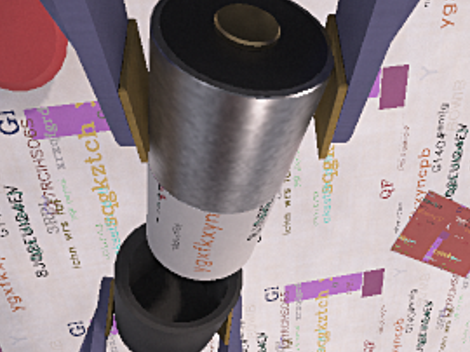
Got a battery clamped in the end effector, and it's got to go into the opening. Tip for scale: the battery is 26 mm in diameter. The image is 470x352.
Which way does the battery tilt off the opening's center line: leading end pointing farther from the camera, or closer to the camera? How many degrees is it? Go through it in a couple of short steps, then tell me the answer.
If it were straight, the battery would be seen about 32° from end-on
It's seen about 34° from end-on
Its rear end leans 34 - 32 = 2° farther from the camera, so its leading end points closer to the camera
Final answer: 2° closer

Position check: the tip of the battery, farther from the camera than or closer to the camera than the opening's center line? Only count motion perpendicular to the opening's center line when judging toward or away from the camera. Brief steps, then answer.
Leading end at (201, 232), opening at (180, 270)
Gap along the axis ≈ 12.1 mm
Pushed straight in, it lands at (193, 254)
Its miss has a component of 19.2 px farther from the camera
Scale that way ≈ 3.44 px/mm
Offset = 19.2 / 3.44 = 5.6 mm
Final answer: Farther

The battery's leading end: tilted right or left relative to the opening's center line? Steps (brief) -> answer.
Leading end at (201, 232)
50 mm back along its center line: (246, 31)
If it were straight, that would be at (266, 48)
The difference has a component of 24.7 px left
At about 7.43 px/mm, that's 24.7 / 7.43 = 3.3 mm
Its rear end leans asin(3.3 / 50) = 4° that way, so its leading end points right
Final answer: Right
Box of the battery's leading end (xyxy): [146, 189, 254, 280]
